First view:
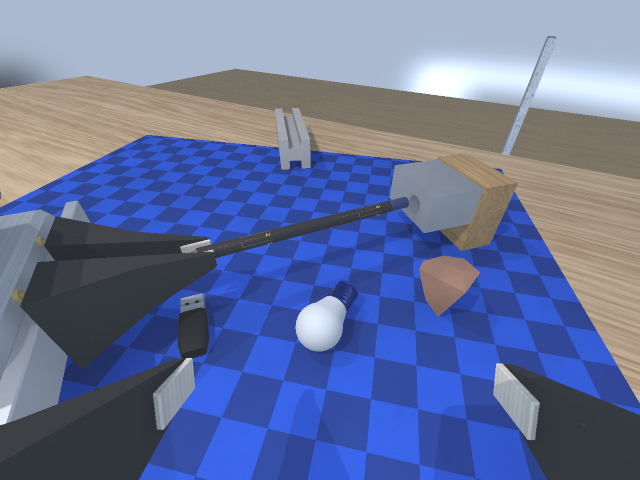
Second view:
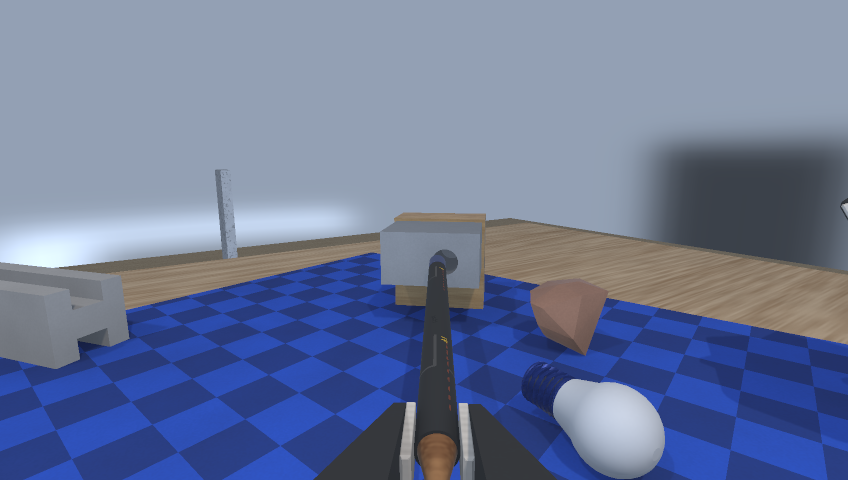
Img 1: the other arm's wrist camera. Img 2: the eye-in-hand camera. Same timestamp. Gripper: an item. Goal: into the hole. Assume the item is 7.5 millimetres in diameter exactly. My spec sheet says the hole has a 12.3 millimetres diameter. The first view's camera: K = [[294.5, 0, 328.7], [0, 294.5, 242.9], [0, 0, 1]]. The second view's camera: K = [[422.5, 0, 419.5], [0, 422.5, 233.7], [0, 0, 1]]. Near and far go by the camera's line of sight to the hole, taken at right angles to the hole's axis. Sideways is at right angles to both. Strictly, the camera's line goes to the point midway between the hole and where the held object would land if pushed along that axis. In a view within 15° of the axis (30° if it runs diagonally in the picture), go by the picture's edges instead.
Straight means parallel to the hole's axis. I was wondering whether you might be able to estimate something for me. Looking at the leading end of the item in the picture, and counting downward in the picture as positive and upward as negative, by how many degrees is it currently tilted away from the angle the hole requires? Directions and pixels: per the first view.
-4°
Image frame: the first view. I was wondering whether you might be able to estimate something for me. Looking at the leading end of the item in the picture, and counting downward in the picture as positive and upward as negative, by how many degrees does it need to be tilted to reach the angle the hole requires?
+4°
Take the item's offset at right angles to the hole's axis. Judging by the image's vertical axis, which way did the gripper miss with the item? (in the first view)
Up
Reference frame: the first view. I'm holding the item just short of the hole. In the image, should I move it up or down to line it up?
down
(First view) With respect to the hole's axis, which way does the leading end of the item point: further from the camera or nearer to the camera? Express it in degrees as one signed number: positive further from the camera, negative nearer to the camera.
+6
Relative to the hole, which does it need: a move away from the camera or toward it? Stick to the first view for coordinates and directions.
toward
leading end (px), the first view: (406, 201)
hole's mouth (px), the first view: (414, 204)
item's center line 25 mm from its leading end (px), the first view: (374, 210)
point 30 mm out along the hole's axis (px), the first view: (373, 211)
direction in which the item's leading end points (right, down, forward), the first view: [0.90, -0.26, 0.36]
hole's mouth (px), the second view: (444, 262)
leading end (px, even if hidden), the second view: (437, 262)
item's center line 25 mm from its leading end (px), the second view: (437, 276)
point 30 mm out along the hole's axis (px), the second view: (436, 279)
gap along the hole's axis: 4.5 mm
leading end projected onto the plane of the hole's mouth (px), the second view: (438, 260)
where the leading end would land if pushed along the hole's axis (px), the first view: (412, 200)
